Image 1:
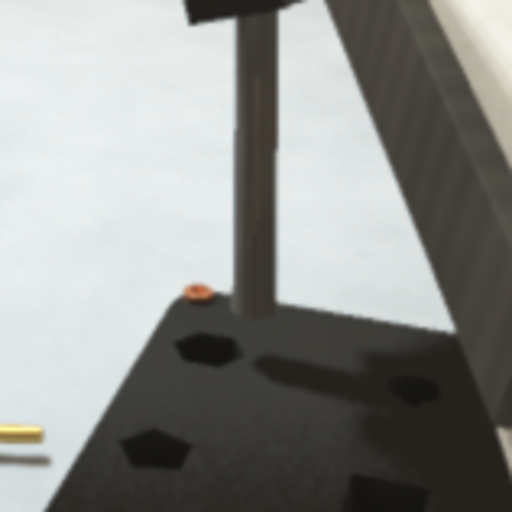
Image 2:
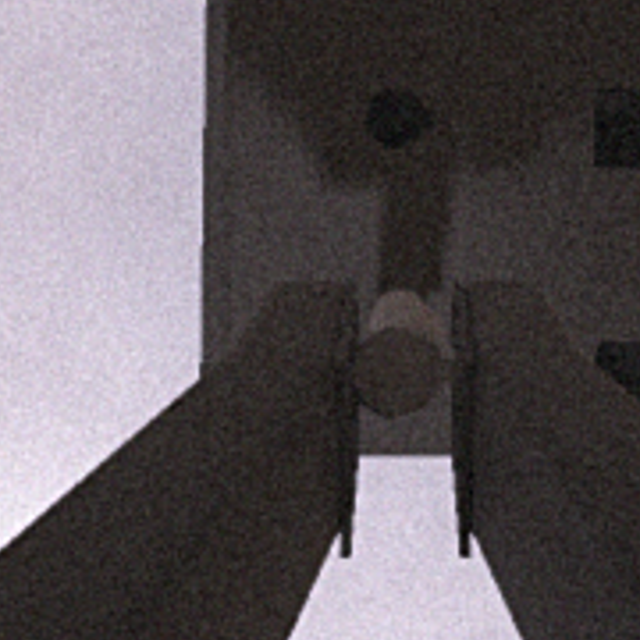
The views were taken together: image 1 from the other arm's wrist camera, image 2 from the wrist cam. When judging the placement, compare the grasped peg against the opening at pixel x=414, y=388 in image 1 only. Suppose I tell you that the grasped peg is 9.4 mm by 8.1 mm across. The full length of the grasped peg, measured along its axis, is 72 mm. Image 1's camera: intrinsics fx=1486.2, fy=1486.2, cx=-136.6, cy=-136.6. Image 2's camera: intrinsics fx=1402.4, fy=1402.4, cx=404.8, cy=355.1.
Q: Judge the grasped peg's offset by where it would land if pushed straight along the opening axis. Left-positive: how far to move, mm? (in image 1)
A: -28.7 mm

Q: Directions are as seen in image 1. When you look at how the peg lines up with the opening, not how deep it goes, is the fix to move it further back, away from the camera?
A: No

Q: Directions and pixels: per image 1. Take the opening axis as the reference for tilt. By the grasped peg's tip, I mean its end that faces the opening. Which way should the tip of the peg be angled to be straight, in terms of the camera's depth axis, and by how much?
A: Away from the camera, 11.8°

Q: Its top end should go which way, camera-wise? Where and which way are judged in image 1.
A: Toward the camera.
